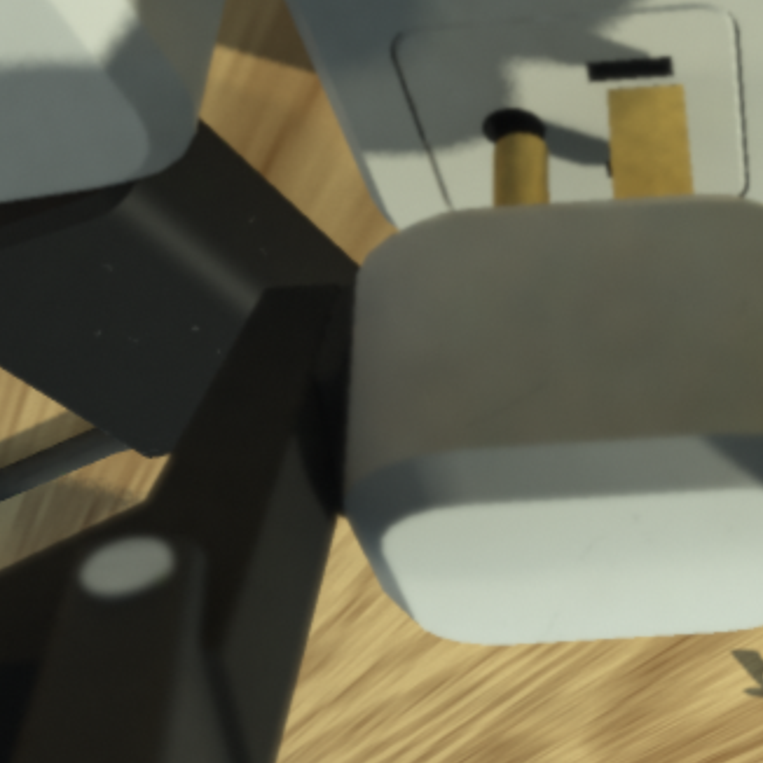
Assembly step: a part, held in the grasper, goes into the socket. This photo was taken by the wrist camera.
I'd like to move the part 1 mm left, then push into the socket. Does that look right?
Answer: Not yet. Tilt the part's back end 3° left, pivoting on its tip. Turn it 5° counterclockwise, as seen from its back end. Then make that move, and guide it straight in.
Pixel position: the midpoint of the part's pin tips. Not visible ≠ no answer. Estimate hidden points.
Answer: [588, 142]
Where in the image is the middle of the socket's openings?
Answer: [580, 124]
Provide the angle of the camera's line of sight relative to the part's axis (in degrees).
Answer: 51
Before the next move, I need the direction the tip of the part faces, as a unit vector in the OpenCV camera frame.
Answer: [-0.05, -0.86, 0.51]
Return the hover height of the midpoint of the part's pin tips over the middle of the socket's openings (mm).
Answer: 2
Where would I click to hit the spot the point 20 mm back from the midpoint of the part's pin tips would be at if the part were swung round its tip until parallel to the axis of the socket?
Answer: [582, 336]
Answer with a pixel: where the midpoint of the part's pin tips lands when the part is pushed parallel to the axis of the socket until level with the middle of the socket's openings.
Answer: [588, 123]
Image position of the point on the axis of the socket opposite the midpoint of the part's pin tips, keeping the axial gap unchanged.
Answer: [579, 143]
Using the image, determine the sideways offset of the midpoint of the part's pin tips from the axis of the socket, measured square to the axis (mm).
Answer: 1
